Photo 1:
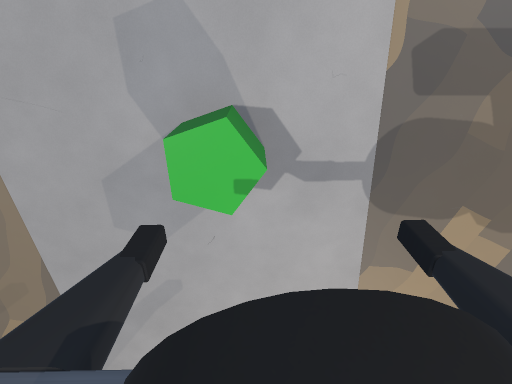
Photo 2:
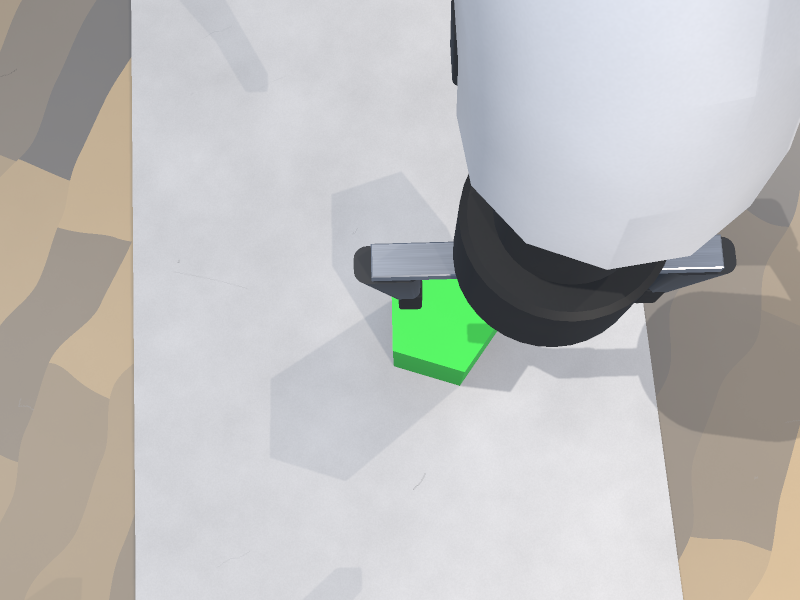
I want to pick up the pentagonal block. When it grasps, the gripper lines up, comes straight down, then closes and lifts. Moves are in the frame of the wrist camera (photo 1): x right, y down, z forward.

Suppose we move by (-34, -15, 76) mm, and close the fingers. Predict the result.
It slips out as the fingers close.

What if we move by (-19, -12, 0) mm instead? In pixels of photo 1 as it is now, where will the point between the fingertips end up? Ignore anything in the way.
(233, 200)

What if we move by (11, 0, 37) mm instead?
(295, 221)

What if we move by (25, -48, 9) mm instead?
(339, 115)

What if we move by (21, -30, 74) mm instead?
(302, 169)
